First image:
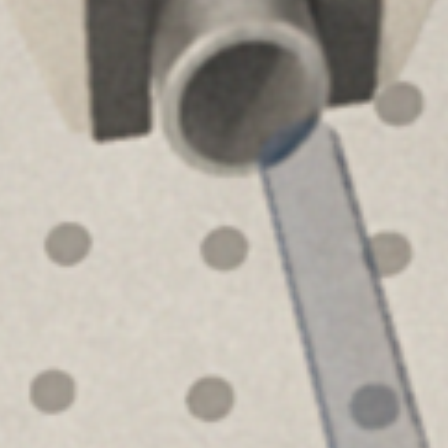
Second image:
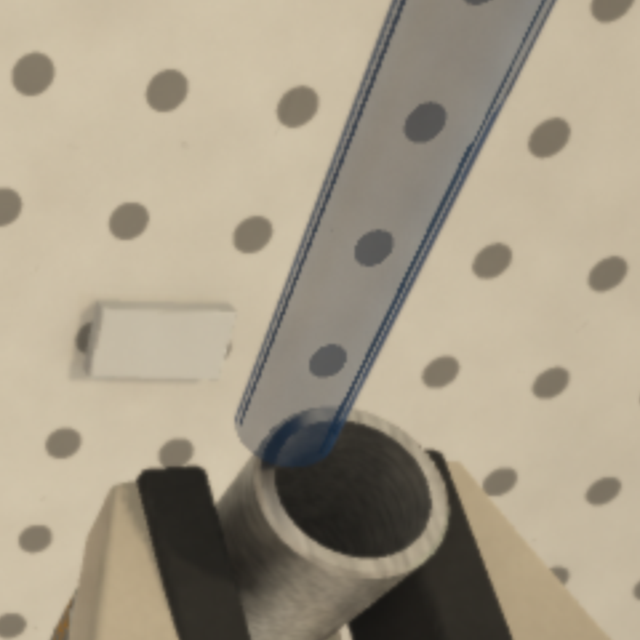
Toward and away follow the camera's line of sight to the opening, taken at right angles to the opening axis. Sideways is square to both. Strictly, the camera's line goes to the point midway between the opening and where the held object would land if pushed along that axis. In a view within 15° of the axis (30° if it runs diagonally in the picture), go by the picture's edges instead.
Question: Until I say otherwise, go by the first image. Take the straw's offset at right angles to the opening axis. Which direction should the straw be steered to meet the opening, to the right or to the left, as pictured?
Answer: It should be steered to the left.

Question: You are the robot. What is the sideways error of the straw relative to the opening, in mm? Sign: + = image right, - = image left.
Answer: +3.4 mm

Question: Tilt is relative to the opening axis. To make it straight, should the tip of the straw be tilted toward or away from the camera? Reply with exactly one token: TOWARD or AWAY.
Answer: AWAY

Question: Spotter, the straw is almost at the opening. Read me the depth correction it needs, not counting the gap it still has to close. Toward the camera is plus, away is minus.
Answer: +5.8 mm

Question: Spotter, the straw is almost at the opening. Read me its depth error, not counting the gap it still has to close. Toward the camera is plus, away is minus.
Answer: -5.8 mm

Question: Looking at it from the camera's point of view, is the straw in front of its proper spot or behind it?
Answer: behind
